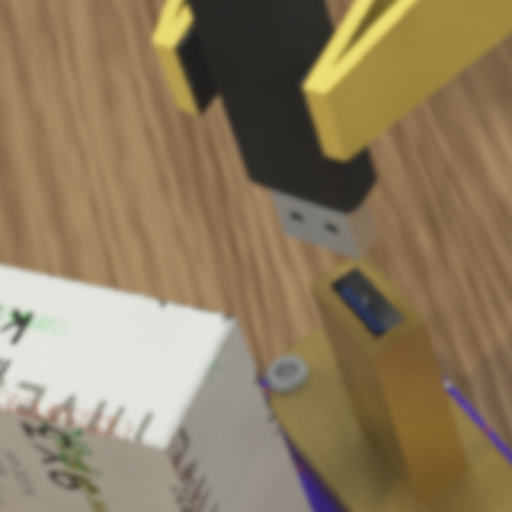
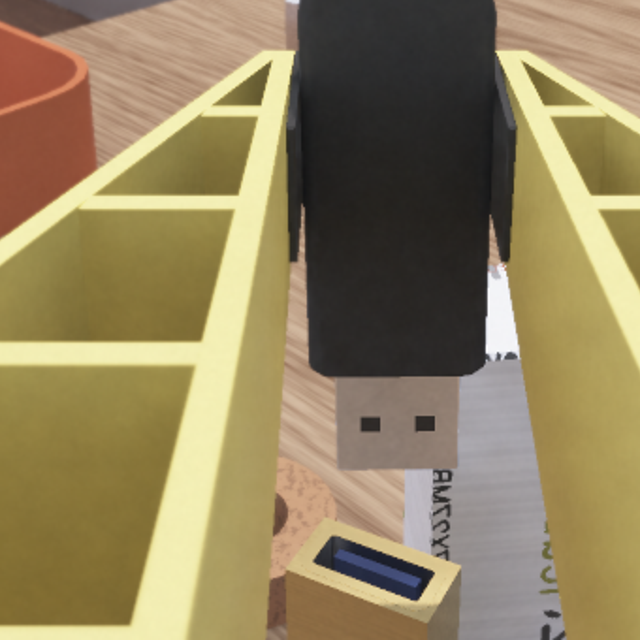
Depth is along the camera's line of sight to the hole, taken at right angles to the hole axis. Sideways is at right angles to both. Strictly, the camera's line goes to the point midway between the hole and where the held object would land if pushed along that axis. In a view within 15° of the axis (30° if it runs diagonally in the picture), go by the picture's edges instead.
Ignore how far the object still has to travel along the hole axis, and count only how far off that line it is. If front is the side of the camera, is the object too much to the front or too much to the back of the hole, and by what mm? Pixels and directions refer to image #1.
Too much to the back, 1.5 mm.

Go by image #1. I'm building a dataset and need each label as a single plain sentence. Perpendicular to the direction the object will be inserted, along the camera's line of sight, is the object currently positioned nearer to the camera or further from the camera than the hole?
It is positioned further from the camera.

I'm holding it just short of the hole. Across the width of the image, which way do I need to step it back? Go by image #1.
To the right.

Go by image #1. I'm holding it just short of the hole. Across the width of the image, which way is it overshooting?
To the left.

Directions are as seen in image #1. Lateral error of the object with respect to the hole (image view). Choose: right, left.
Left

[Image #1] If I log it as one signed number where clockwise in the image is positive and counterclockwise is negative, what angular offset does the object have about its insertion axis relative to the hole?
-27°
